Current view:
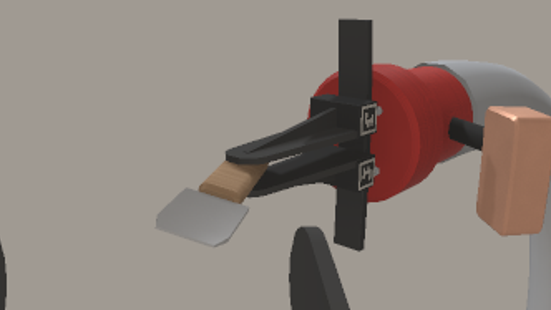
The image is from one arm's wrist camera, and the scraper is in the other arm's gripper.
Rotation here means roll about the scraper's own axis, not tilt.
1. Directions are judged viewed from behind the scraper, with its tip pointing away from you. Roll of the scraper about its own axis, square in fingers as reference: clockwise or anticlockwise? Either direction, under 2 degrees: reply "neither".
Anticlockwise

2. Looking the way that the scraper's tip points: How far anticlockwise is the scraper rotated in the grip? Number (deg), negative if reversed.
13.7

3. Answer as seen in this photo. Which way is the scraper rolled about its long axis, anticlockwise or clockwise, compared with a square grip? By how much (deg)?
Clockwise, 13.7 degrees
